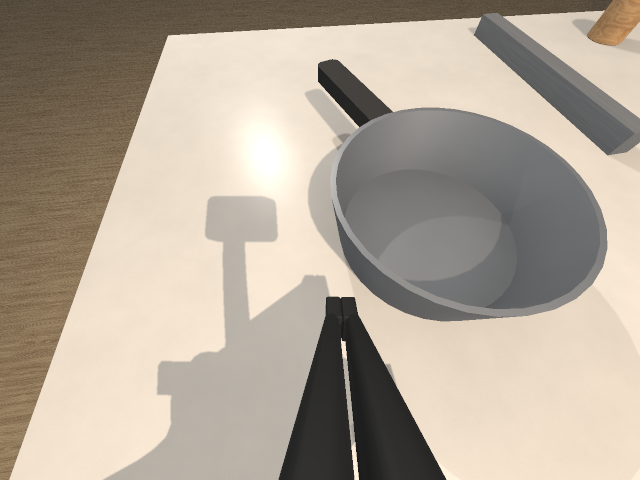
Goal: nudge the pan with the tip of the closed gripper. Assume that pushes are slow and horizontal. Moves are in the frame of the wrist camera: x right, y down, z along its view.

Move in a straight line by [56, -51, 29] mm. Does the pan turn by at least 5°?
No
